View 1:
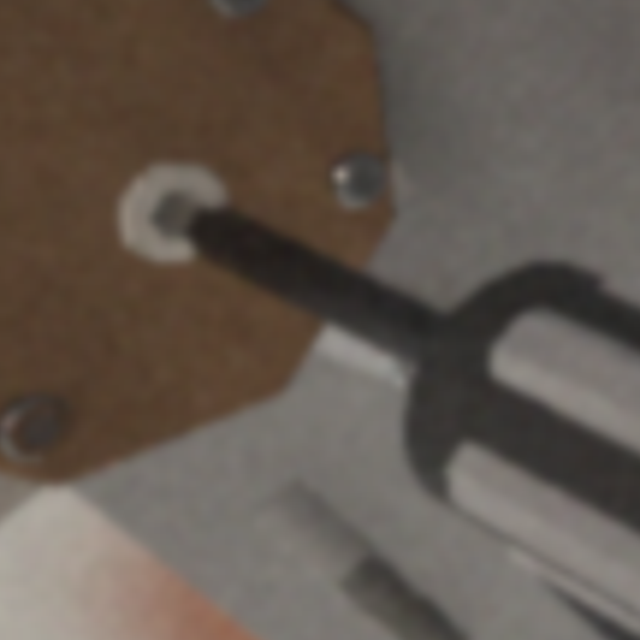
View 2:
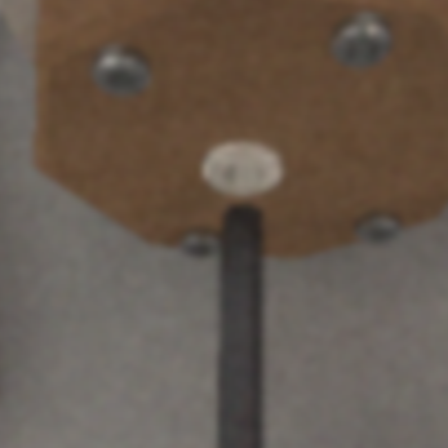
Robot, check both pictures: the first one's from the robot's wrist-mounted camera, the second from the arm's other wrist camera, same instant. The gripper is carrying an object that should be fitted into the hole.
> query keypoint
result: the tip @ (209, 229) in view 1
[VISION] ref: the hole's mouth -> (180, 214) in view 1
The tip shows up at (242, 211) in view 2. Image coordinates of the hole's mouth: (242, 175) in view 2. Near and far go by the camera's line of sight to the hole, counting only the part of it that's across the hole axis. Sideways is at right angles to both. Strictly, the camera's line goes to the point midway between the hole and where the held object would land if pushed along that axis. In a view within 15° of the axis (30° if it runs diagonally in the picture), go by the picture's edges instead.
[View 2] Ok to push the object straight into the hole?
Yes. It's lined up and straight, so slide it straight in.
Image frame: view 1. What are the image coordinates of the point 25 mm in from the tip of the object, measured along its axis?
(370, 310)
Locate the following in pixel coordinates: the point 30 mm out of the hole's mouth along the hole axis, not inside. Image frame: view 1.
(367, 307)
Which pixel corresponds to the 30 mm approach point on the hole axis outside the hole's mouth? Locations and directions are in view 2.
(242, 396)
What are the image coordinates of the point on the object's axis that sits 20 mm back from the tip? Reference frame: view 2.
(241, 359)
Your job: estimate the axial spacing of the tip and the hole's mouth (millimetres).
5 mm
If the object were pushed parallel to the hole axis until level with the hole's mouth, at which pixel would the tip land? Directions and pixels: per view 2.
(242, 175)
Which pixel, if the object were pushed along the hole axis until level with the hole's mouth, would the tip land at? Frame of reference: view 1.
(179, 214)
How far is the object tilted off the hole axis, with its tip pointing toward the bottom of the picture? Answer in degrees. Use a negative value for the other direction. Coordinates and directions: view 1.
-0.2
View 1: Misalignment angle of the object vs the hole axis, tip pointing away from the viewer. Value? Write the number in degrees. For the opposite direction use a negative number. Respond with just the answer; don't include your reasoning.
-0.6
